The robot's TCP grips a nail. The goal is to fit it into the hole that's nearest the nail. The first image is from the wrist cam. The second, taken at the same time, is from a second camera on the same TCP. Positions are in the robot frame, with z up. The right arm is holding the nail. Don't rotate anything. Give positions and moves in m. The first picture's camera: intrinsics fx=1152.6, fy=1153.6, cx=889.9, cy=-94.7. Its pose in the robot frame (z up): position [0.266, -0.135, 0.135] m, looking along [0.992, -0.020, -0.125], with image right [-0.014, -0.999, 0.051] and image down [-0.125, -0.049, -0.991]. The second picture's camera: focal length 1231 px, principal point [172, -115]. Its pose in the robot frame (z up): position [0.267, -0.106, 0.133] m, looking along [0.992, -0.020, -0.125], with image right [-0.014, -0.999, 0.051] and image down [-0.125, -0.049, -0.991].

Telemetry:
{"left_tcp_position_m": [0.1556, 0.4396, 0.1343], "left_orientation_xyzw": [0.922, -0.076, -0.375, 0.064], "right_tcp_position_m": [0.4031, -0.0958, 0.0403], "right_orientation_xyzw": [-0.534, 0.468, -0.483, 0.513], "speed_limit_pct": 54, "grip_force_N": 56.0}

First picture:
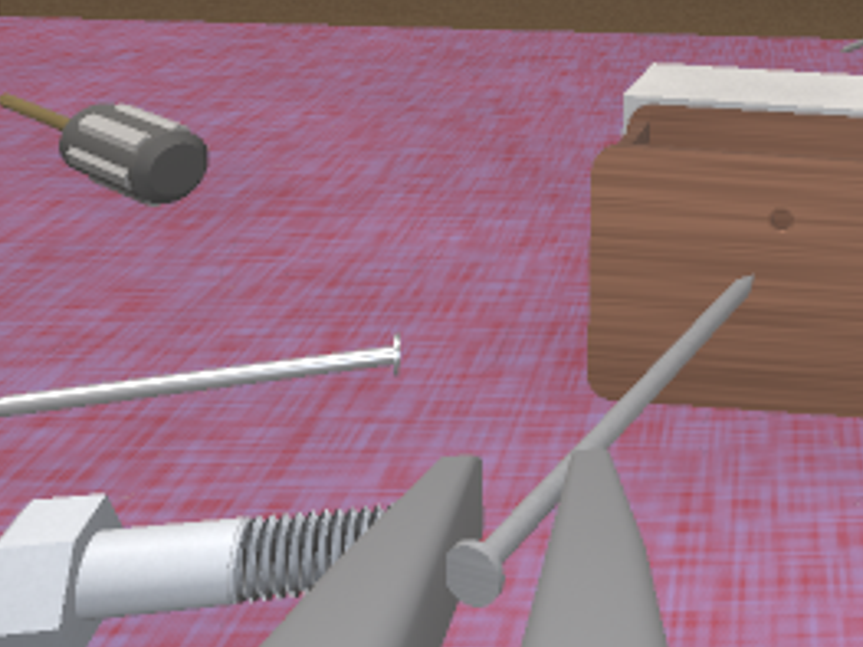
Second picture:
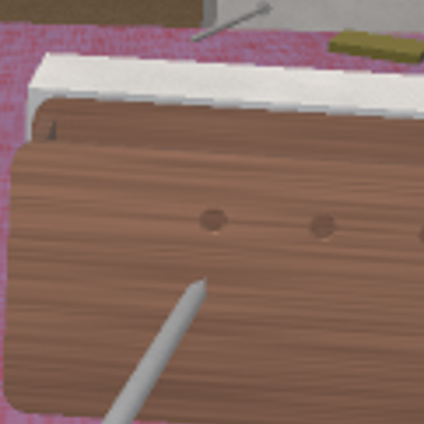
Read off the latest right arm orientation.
[-0.534, 0.468, -0.483, 0.513]
